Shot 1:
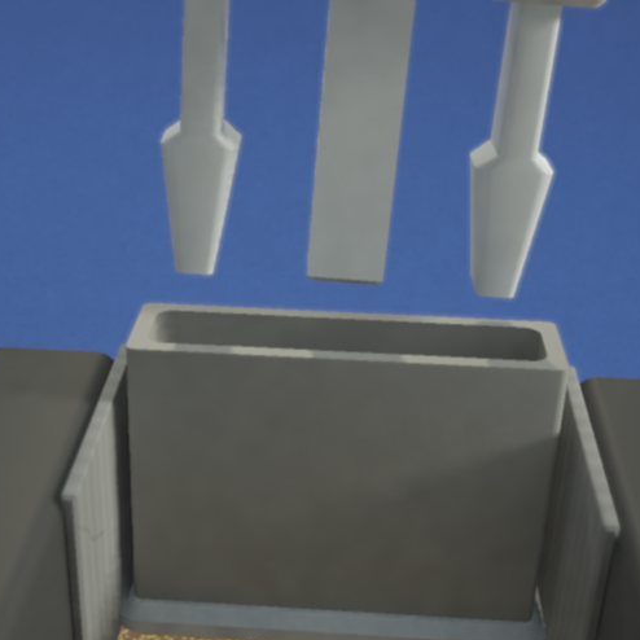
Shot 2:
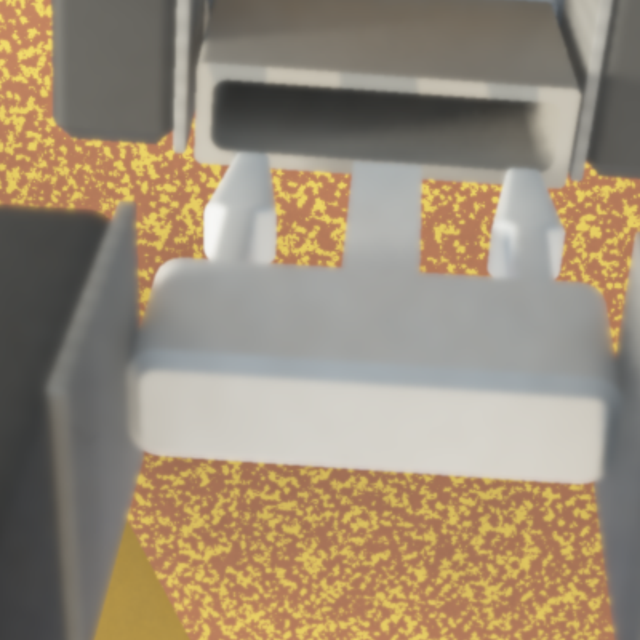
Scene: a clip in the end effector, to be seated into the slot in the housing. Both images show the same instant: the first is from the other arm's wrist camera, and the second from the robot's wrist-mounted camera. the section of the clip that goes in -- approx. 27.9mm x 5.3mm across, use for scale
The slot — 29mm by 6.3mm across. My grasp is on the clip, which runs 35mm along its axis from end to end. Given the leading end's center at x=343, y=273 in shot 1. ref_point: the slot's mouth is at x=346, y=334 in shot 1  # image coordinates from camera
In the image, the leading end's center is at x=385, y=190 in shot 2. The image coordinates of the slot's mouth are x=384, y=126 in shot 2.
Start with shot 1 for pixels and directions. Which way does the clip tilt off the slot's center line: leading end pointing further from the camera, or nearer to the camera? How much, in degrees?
0 degrees
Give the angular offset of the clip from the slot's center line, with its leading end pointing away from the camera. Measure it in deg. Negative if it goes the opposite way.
0
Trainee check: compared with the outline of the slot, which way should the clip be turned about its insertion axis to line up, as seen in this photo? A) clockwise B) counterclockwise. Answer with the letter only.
A
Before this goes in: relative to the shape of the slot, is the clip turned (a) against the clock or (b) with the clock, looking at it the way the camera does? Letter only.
a
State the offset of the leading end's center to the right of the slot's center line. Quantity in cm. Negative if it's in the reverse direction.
-0.04
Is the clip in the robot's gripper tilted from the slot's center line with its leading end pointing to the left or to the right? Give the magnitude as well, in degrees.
Left, 3 degrees
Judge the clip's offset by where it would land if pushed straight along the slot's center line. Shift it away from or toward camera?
Toward
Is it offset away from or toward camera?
Away
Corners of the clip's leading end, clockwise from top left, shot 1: x=181, y=248, x=505, y=274, x=514, y=298, x=174, y=272
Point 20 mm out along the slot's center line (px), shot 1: x=361, y=55
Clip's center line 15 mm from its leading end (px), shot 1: x=364, y=69
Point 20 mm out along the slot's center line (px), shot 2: x=389, y=236
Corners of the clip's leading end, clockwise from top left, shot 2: x=235, y=152, x=541, y=169, x=534, y=228, x=235, y=210
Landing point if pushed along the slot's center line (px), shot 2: x=385, y=173
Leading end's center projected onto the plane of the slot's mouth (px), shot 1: x=341, y=313
